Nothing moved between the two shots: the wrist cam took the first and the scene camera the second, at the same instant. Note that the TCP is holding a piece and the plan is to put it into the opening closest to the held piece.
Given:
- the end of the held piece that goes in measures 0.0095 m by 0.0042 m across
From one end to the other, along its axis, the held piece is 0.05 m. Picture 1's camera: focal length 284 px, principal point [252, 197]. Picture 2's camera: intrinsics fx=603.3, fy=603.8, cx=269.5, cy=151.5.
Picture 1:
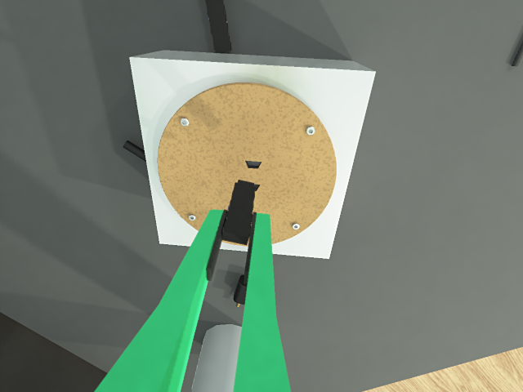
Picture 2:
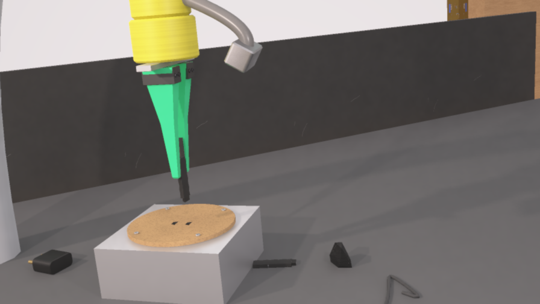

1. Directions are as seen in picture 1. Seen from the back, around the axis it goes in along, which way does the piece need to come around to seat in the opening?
Counterclockwise
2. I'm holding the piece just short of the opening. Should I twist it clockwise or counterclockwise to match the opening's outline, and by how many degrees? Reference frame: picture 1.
Counterclockwise, 9.8 degrees.
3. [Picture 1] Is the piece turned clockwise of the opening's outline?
Yes.
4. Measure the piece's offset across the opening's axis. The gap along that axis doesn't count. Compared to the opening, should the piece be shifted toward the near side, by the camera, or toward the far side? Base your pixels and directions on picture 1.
Toward the near side, 1.2 mm.
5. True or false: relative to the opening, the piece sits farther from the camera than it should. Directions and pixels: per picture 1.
True
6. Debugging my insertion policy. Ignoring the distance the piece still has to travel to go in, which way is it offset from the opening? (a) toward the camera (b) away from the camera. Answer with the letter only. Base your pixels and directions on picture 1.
b
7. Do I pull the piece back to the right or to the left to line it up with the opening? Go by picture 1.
right
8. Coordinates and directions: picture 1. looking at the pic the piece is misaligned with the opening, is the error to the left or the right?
to the left
